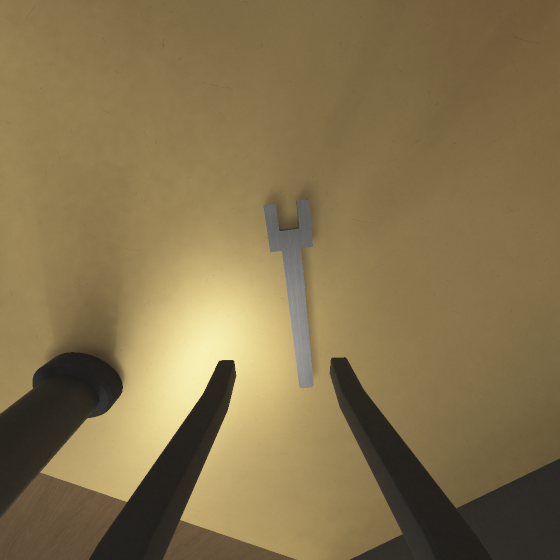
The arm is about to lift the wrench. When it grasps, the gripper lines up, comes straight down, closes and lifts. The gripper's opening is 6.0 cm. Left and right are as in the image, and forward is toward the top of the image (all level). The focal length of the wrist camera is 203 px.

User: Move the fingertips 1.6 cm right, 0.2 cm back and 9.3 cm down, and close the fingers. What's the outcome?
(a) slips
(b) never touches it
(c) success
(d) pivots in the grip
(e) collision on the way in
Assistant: c

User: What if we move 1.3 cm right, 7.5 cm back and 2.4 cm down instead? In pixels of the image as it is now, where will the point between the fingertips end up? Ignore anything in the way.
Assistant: (296, 413)

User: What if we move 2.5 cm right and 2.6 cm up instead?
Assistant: (331, 405)

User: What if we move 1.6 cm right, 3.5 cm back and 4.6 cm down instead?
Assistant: (299, 359)

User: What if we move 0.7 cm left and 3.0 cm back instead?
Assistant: (272, 401)

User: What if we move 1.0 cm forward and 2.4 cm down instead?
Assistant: (282, 331)

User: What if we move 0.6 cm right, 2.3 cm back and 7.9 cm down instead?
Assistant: (287, 326)

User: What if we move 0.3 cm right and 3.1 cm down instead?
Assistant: (286, 337)

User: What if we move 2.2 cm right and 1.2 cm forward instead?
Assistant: (319, 351)
